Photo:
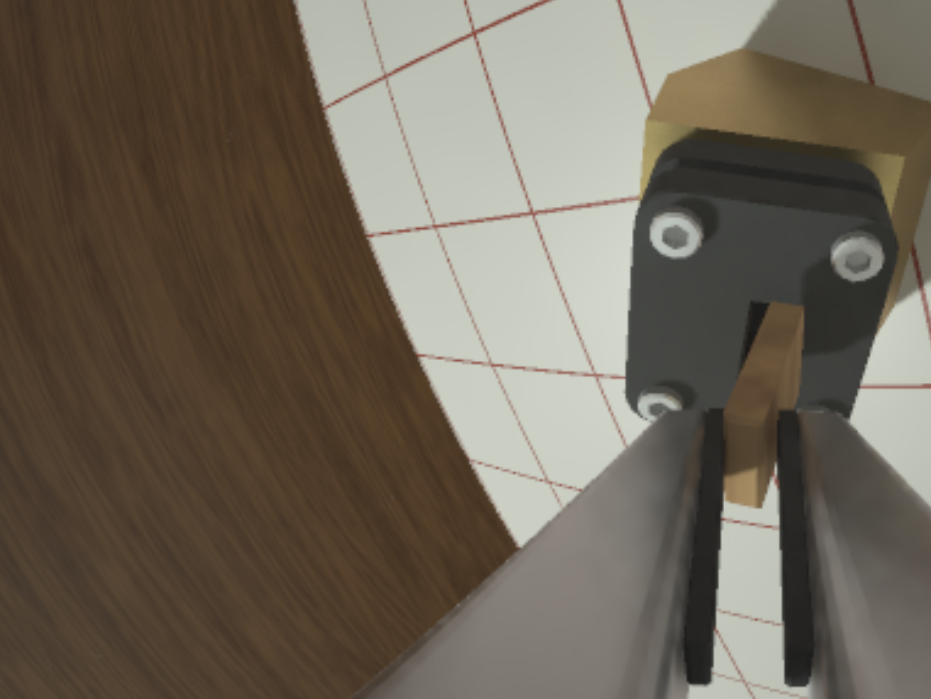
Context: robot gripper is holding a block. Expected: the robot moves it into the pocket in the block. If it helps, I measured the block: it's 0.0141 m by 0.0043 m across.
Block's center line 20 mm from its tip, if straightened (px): [788, 462]
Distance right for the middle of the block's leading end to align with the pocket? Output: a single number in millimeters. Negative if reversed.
-2.5
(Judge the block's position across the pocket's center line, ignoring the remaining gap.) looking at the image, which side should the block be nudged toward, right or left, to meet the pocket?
left
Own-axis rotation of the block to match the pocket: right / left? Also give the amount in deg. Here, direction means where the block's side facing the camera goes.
Right, 7°
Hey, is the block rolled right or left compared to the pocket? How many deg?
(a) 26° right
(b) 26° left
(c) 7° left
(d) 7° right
c
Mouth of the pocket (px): [767, 352]
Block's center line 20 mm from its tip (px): [746, 454]
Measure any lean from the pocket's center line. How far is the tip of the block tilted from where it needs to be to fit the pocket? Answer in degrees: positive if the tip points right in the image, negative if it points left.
+13°
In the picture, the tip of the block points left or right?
right
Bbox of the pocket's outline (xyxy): [738, 303, 800, 396]
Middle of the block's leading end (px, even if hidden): [786, 346]
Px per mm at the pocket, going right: 7.4
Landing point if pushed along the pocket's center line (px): [786, 331]
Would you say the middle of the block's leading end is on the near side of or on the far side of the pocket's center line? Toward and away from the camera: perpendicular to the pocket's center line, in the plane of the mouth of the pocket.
Near side
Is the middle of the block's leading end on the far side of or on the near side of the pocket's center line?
Near side
